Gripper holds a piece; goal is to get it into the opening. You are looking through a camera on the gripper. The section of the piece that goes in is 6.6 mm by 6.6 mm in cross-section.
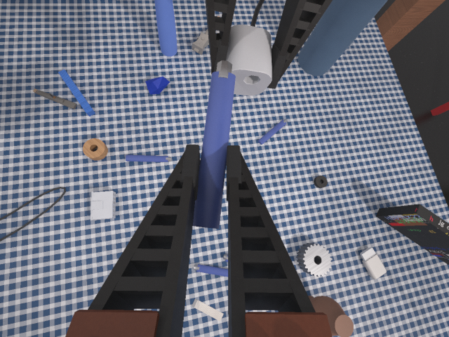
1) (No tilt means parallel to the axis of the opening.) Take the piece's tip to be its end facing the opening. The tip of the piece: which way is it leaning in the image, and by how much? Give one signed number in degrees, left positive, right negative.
-5°
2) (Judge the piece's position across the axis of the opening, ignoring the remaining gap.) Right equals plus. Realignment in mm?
13 mm
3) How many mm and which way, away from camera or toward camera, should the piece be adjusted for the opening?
17 mm away from the camera.
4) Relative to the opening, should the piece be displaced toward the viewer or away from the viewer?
Away from the viewer
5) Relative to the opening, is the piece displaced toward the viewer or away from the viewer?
Toward the viewer
